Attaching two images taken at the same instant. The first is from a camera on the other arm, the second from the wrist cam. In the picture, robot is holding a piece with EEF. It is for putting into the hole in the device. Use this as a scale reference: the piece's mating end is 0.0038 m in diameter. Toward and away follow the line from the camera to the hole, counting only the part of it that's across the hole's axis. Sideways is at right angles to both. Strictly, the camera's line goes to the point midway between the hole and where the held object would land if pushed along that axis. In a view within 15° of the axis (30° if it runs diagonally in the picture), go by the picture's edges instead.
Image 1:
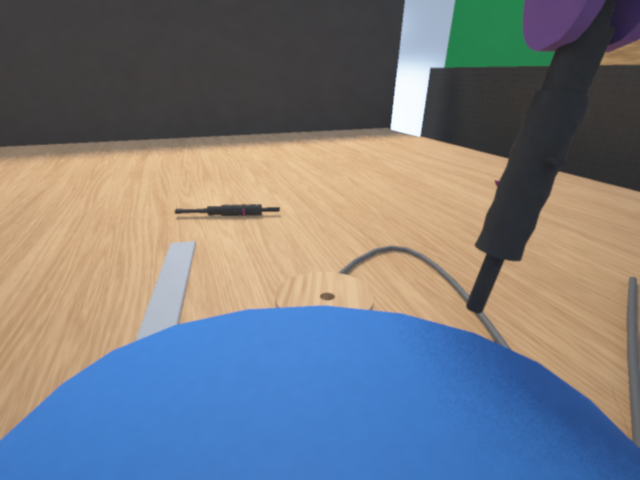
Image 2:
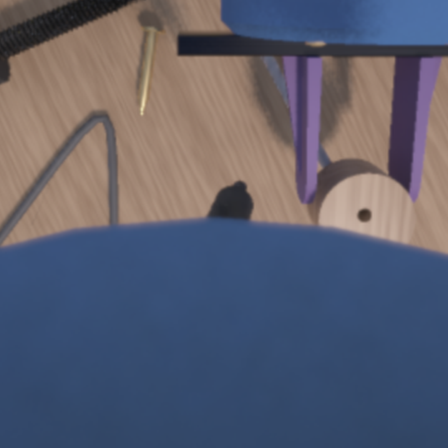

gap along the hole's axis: 2.5 mm
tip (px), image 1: (473, 309)
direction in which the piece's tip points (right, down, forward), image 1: [-0.18, 0.92, 0.35]
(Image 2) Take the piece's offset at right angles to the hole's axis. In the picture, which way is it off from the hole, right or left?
left
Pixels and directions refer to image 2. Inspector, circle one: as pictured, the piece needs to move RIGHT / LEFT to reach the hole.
Right
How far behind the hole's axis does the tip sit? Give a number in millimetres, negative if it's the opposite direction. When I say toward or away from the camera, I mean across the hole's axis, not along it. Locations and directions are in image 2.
-24.6
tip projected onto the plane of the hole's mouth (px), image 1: (471, 318)
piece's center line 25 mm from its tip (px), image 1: (515, 206)
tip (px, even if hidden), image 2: (240, 186)
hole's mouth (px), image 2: (364, 215)
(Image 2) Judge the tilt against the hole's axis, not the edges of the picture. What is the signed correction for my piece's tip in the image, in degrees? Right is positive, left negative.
-8°
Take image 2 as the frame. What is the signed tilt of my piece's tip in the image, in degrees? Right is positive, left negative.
8°
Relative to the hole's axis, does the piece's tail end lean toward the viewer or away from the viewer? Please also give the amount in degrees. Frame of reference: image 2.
5° toward
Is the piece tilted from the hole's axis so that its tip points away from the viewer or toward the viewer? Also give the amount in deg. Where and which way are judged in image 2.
5° away
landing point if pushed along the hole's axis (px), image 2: (239, 184)
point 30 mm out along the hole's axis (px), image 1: (330, 181)
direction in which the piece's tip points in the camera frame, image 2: [0.18, -0.13, 0.98]
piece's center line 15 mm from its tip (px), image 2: (233, 204)
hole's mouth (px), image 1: (327, 296)
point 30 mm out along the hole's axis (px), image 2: (405, 263)
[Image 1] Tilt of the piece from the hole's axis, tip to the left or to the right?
left
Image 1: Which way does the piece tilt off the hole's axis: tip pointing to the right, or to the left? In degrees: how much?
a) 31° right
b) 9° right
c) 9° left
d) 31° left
c
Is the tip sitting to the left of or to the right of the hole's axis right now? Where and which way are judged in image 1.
right
